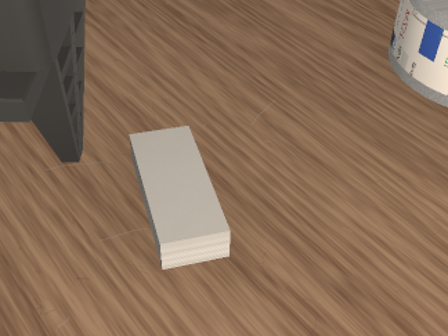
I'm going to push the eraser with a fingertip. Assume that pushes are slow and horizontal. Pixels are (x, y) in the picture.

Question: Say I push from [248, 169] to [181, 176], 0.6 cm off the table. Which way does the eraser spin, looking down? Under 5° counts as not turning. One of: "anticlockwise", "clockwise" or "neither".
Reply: anticlockwise
